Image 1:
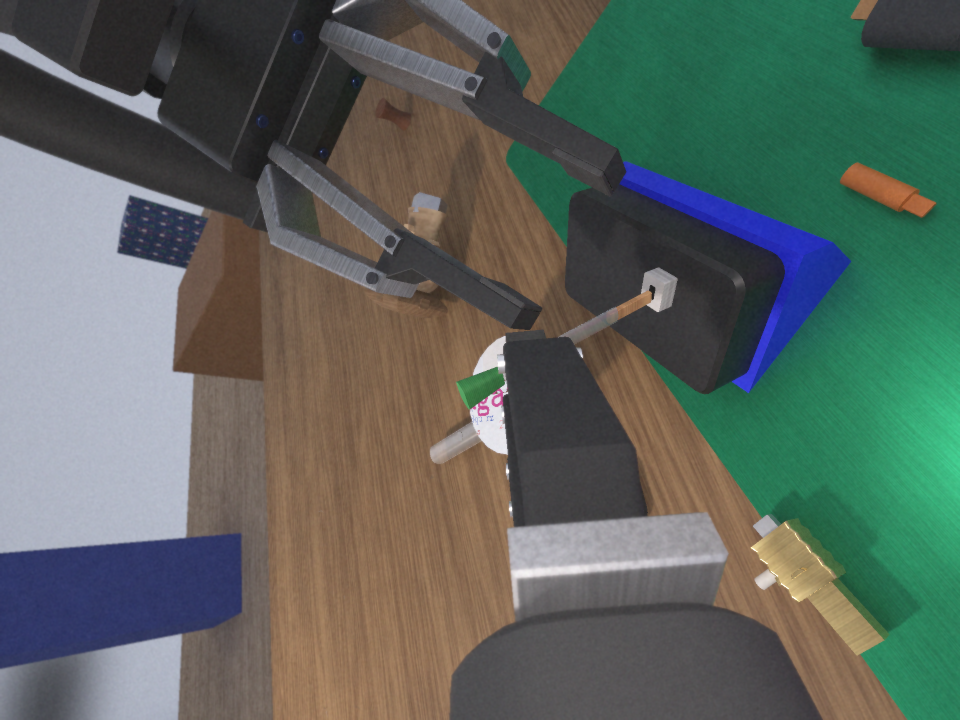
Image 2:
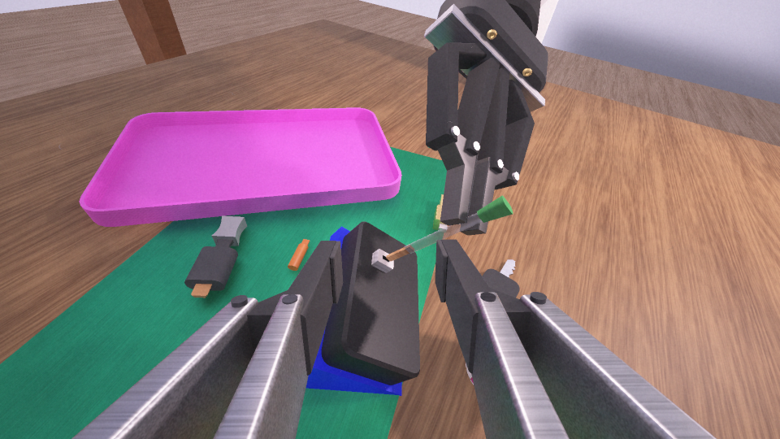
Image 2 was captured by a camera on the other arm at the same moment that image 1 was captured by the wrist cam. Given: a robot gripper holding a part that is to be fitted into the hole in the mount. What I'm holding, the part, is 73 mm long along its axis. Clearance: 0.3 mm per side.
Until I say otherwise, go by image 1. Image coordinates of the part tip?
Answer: [649, 296]
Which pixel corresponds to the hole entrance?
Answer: [651, 292]
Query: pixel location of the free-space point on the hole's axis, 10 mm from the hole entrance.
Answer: [629, 301]
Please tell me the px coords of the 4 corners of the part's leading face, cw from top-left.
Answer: [647, 289], [651, 292], [651, 302], [647, 299]
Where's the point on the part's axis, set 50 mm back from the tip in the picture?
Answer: [525, 362]
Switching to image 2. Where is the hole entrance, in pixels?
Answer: [386, 258]
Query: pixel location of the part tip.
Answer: [388, 258]
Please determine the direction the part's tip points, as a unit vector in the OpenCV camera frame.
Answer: [-0.76, 0.41, 0.51]
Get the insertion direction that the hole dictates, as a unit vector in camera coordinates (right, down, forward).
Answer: [-0.65, 0.52, 0.56]
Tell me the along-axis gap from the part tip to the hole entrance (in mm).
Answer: 0.9 mm
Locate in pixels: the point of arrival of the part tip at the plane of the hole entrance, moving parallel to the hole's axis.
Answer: [387, 259]
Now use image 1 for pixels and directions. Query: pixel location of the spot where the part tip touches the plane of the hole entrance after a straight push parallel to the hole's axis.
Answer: [651, 295]
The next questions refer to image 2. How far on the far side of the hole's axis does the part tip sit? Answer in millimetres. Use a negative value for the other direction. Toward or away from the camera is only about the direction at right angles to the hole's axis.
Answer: 0.9
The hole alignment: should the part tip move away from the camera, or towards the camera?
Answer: Towards
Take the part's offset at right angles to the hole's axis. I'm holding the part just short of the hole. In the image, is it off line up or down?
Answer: down
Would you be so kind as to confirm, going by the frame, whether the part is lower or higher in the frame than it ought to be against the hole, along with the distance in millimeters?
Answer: Lower, 0.8 mm
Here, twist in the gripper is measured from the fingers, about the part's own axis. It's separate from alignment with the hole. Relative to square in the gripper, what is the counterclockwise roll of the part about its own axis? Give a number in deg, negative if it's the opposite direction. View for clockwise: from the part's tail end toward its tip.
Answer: -9
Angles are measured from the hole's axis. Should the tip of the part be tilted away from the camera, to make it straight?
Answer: Yes
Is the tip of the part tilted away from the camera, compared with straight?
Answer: No
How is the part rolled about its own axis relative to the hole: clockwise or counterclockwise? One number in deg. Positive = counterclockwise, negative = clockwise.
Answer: -2
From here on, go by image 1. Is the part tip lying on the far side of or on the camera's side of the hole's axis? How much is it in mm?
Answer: Far side, 0.6 mm
